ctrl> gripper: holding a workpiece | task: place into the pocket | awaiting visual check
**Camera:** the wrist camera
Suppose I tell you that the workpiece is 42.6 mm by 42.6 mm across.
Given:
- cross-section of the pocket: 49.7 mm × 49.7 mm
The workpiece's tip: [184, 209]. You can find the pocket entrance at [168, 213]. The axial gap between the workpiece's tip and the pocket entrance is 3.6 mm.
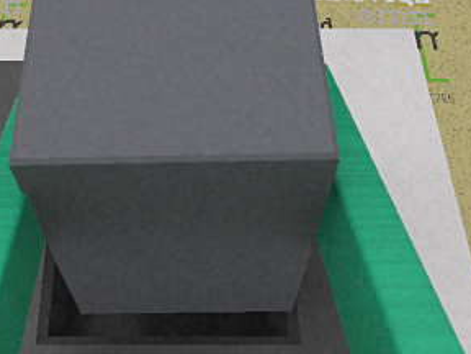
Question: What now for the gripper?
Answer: Swing the workpiece's upper end 3° right, pivoting on its tip. Move the workpiece 3.6 mm left. Then guide it straight in.

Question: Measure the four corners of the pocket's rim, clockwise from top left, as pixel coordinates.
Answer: [67, 114], [268, 114], [290, 334], [46, 334]

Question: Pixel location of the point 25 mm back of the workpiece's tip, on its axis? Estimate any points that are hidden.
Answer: [181, 161]

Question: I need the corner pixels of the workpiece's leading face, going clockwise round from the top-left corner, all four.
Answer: [97, 126], [269, 122], [288, 308], [85, 311]

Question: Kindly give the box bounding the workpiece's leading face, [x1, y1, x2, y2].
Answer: [85, 122, 288, 311]

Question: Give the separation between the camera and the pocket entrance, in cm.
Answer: 17.6 cm

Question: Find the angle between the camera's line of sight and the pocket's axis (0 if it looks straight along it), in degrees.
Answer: 21

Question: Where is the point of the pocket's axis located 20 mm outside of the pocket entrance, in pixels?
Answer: [168, 176]

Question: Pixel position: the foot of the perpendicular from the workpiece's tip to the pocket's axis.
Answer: [168, 207]

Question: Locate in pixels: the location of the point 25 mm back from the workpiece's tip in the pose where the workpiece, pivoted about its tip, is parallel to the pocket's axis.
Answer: [186, 160]

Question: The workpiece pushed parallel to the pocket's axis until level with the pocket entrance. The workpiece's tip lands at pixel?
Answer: [184, 215]
